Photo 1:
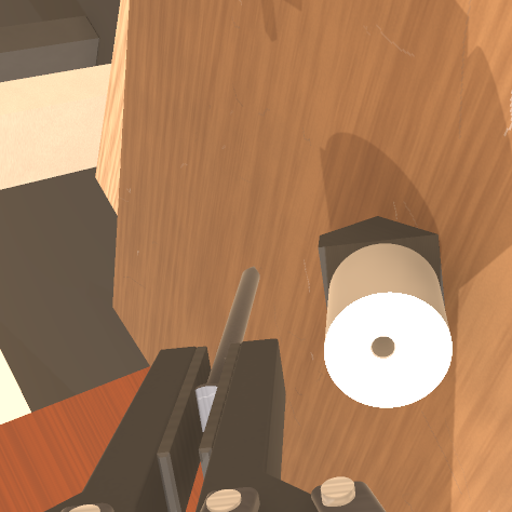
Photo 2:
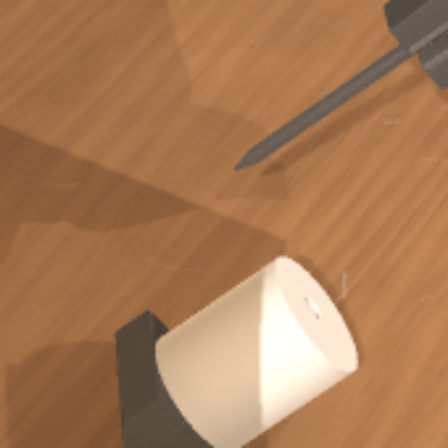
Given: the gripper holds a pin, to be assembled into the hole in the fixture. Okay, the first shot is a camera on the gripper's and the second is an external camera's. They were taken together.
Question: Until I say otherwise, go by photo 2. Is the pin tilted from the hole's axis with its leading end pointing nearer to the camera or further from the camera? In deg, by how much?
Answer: 0°

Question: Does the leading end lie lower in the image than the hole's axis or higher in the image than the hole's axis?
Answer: Higher

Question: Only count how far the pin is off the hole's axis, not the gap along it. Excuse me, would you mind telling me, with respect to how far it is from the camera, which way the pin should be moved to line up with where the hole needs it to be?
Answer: Nearer the camera

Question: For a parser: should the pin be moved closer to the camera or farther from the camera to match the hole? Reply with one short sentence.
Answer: It should be moved closer to the camera.
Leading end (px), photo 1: [253, 267]
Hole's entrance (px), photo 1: [383, 347]
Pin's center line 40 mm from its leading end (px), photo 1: [233, 335]
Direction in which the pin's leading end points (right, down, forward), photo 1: [-0.10, -0.34, 0.93]
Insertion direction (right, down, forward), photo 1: [-0.10, -0.34, 0.93]
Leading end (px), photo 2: [233, 170]
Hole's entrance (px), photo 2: [312, 307]
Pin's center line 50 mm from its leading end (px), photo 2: [393, 59]
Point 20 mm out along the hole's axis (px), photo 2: [377, 263]
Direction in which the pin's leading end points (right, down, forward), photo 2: [-0.80, 0.56, 0.23]
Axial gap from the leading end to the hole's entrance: 1.3 mm
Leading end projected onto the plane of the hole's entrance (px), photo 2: [230, 172]
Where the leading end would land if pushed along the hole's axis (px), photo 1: [254, 265]
